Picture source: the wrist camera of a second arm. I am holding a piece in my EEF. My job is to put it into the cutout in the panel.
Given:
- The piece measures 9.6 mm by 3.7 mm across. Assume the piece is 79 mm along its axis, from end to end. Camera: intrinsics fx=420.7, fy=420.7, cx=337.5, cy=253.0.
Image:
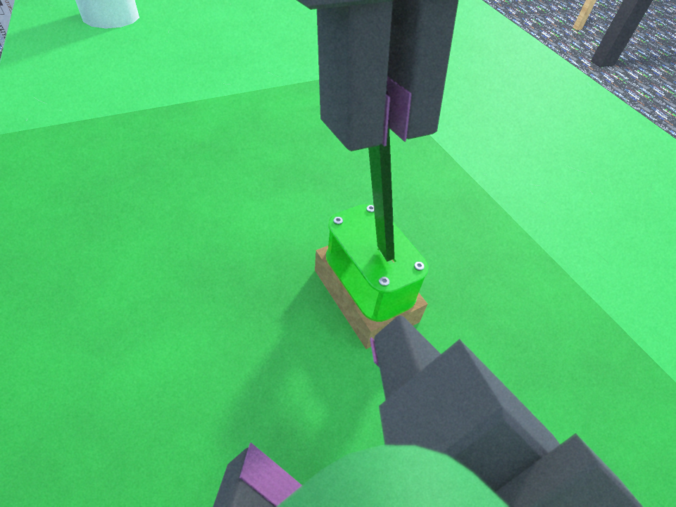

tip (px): (385, 252)
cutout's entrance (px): (386, 255)
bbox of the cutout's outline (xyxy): [377, 245, 396, 264]
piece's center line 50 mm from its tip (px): (380, 163)
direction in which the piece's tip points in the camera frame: [0.13, 0.60, 0.79]
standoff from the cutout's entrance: 2.3 mm
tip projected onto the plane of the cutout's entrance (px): (385, 255)
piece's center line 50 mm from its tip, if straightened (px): (409, 159)
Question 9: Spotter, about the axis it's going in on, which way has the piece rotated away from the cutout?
Clockwise
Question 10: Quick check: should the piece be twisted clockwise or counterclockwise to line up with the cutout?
counterclockwise
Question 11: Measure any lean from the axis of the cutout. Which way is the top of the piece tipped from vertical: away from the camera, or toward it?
toward
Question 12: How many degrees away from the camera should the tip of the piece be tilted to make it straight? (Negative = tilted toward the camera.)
-5°
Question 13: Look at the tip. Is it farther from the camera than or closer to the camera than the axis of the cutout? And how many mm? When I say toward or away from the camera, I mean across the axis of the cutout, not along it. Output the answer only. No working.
closer, 0.6 mm
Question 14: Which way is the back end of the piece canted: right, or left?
It's canted left.
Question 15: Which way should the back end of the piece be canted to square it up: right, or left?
It should be canted right.
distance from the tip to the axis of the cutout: 0.9 mm
